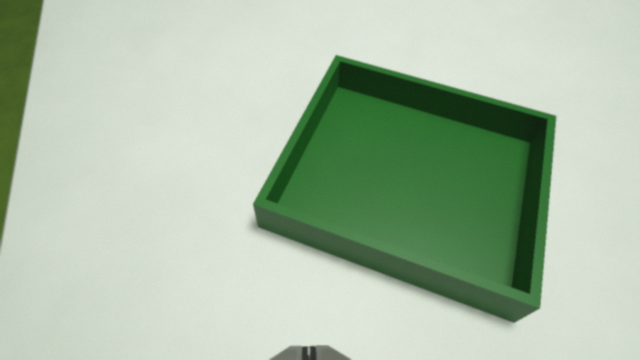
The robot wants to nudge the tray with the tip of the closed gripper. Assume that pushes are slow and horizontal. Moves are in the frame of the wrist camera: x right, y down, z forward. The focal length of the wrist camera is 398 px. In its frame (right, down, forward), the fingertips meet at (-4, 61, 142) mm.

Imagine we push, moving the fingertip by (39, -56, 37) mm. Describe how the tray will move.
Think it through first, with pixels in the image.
The push goes from (308, 350) to (398, 190).
In the image, it goes mostly up.
The center of mass is at (410, 174). Projected to the push's height, it's at (414, 163).
The push's line passes through the center of mass.
Pushing up, through the center of mass, slides it with almost no turn.
Answer: It slides along with almost no turn.

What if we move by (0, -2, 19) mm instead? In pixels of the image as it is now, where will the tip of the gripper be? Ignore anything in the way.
(310, 324)

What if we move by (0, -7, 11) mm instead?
(309, 319)
